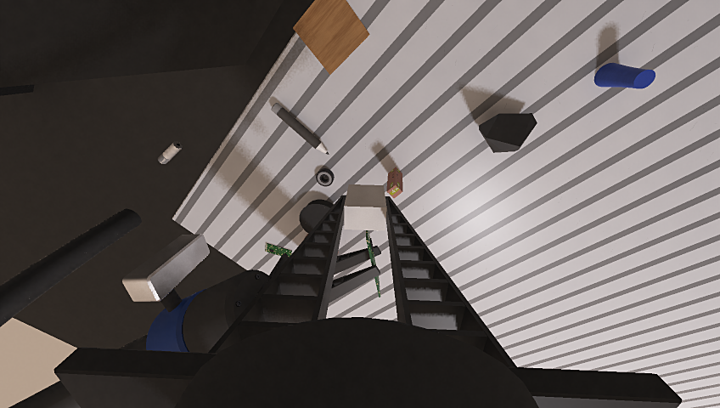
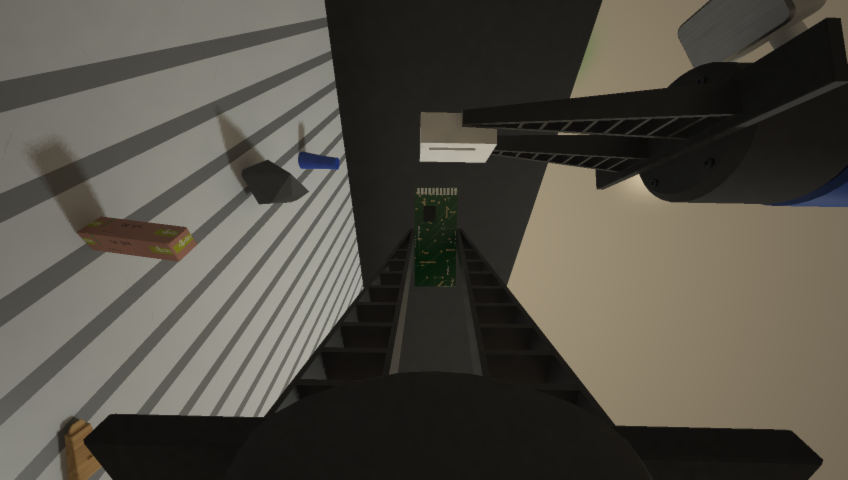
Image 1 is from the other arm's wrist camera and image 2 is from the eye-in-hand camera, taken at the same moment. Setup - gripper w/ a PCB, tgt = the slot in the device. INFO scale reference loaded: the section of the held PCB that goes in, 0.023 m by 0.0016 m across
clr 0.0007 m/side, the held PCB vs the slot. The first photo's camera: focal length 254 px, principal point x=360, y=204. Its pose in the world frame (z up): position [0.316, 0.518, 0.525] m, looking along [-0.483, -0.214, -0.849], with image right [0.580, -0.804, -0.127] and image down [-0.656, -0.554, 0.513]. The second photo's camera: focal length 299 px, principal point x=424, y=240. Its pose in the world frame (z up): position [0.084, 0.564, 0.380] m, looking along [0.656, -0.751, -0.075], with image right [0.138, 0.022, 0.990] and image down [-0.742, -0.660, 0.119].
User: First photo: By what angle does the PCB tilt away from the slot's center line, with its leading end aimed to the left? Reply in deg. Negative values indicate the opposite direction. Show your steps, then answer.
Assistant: Leading end at x=366, y=231
50 mm back along its center line: x=378, y=283
If it were straight, that would be at x=364, y=283
The difference has a component of 13.0 px to the right
At about 1.19 px/mm, that's 13.0 / 1.19 = 10.9 mm
Its rear end leans asin(10.9 / 50) = 13° that way, so its leading end points to the left
Final answer: 13
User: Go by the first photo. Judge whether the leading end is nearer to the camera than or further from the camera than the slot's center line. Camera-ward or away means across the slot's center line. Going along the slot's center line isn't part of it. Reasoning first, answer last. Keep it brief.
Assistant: The first photo: leading end at x=366, y=231, slot at x=356, y=214
The second photo: leading end at x=436, y=187, slot at x=452, y=149
Let g be the gap along the axis, d the offset away from the first photo's camera, and s the offset to the right in the first photo
s ≈ 7.6 mm
In the first photo it looks 13.1 mm out along the axis: 0.89 g - 0.45 d + 0.01 s = 13.1
In the second photo it looks -8.8 mm across the axis (right is positive): -0.99 d - 0.14 s = -8.8
Solving: g = 18.6 mm, d = 7.8 mm
Final answer: further
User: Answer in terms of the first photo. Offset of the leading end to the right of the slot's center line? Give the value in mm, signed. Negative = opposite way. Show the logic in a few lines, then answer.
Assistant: Leading end at x=366, y=231, slot at x=356, y=214
Gap along the axis ≈ 18.5 mm
Pushed straight in, it lands at x=367, y=209
Its miss has a component of 10.6 px to the right
Scale that way ≈ 1.4 px/mm
Offset = 10.6 / 1.4 = 7.6 mm
Final answer: 7.6
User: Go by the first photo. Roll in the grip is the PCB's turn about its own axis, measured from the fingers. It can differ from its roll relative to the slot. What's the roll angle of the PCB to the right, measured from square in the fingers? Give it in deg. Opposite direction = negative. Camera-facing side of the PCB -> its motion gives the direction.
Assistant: 6
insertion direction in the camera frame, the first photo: [0.02, -0.91, -0.41]
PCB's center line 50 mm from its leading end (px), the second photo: x=435, y=278
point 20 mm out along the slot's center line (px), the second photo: x=452, y=186
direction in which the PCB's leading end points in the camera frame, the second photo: [0.01, -0.99, -0.11]
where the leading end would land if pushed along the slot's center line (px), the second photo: x=436, y=154
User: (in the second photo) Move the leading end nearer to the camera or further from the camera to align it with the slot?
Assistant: nearer
